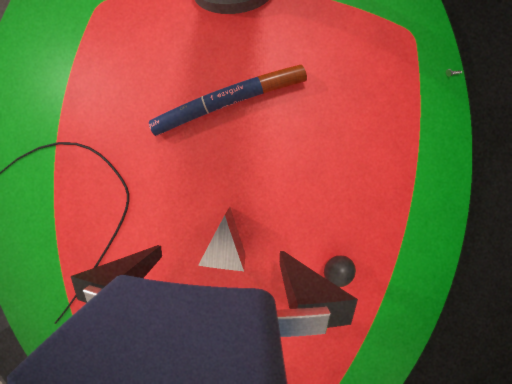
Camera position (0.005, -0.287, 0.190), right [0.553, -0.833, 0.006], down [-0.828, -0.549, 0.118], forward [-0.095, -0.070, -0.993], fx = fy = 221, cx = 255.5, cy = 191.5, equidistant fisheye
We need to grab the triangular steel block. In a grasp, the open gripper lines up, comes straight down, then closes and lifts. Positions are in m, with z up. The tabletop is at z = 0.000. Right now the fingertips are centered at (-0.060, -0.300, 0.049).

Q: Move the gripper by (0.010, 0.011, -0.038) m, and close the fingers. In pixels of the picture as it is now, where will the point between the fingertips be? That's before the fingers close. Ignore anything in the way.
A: (220, 221)

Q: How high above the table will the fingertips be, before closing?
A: 0.012 m

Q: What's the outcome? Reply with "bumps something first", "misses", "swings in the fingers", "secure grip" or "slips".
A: secure grip
